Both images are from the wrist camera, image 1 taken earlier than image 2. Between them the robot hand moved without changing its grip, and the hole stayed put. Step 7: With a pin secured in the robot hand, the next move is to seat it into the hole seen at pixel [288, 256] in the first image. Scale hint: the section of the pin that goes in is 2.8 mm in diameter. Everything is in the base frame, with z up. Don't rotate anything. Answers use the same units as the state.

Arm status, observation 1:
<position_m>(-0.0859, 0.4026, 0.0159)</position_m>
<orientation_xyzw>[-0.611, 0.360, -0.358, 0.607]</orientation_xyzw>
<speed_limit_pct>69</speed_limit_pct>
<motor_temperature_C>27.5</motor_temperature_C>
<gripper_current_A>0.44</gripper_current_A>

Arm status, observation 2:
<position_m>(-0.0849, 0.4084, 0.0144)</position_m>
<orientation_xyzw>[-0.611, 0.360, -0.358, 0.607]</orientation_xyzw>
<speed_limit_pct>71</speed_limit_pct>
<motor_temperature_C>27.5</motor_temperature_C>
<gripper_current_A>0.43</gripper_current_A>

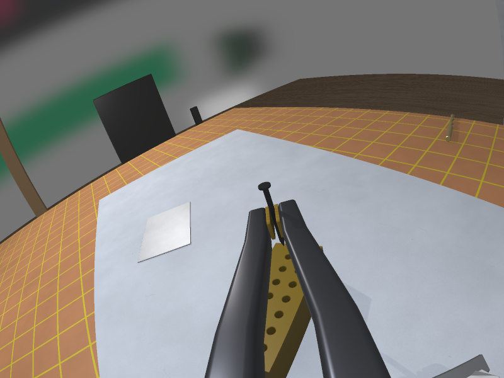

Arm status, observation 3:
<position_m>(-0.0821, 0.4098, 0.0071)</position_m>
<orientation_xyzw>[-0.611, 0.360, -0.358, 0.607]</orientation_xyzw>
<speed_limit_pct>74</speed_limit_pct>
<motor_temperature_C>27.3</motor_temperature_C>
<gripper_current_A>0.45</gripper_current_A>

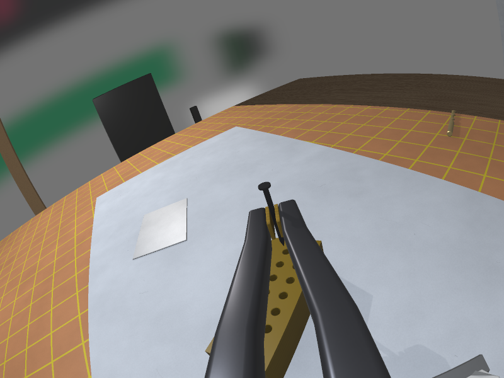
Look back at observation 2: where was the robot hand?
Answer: (-0.0849, 0.4084, 0.0144)
